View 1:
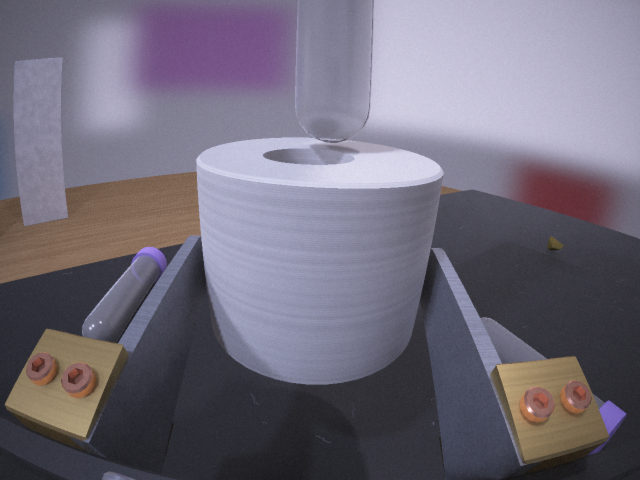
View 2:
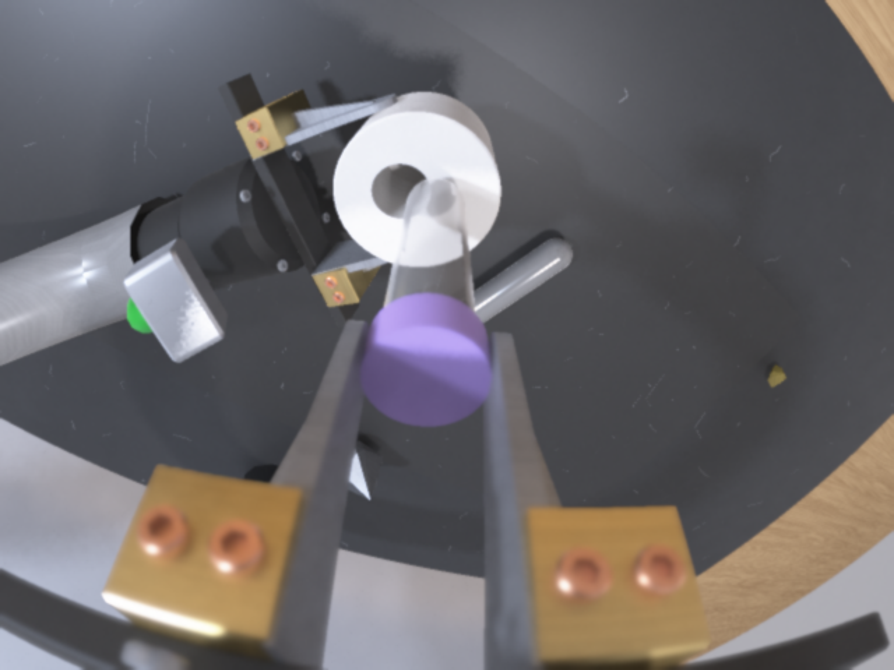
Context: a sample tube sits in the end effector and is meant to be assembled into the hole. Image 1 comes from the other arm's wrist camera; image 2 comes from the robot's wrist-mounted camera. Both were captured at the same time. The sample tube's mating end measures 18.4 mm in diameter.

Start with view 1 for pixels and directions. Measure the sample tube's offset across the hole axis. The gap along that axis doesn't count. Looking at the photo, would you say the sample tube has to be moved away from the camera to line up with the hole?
No
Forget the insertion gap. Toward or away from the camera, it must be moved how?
Toward the camera
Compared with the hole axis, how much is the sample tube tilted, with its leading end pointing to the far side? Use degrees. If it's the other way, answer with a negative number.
-1.8
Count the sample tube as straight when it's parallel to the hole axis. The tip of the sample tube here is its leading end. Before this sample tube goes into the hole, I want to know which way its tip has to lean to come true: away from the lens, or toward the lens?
Away from the lens
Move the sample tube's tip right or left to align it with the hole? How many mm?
Left, 5.1 mm
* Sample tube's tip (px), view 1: [331, 142]
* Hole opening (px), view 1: [308, 155]
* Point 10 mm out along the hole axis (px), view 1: [310, 110]
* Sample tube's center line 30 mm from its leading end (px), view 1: [335, 23]
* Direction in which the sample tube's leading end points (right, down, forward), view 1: [-0.03, 0.93, 0.38]
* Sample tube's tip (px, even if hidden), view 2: [436, 197]
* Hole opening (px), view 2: [400, 191]
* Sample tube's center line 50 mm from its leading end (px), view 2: [432, 267]
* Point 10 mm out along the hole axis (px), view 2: [397, 202]
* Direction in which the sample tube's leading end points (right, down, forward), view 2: [0.00, -0.58, 0.82]
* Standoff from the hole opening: 1.8 mm
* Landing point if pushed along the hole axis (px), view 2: [436, 195]
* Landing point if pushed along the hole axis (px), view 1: [331, 149]
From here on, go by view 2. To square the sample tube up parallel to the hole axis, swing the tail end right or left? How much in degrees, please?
Left, 0.9°
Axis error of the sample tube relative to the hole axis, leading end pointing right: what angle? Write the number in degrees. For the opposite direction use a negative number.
-0.9
